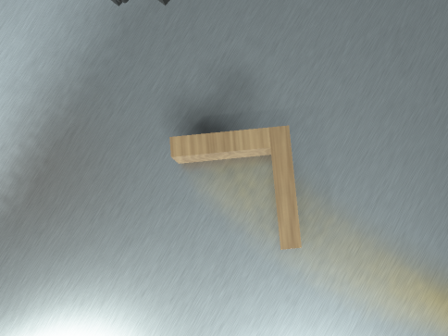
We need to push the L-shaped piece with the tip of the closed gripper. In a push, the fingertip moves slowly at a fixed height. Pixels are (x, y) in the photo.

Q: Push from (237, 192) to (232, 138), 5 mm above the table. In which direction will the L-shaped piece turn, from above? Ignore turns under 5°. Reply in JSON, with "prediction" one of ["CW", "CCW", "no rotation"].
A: {"prediction": "CW"}

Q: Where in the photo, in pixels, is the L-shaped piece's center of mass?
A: (256, 169)
